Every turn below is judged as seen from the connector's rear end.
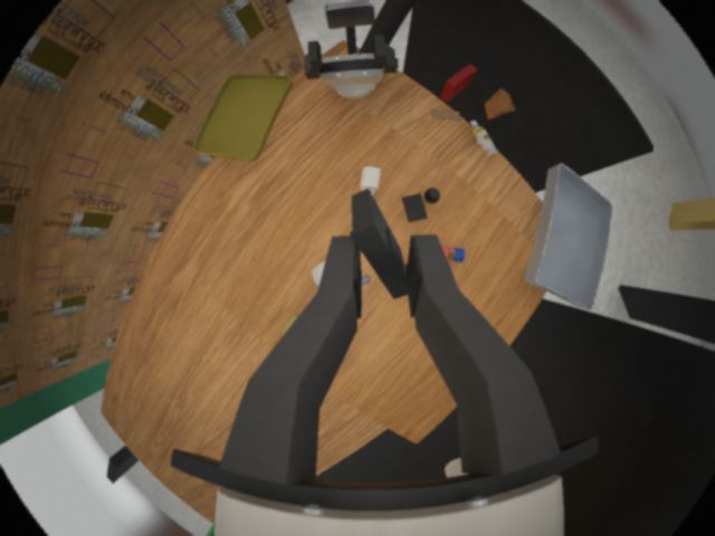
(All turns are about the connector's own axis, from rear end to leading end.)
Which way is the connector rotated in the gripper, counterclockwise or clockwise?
counterclockwise
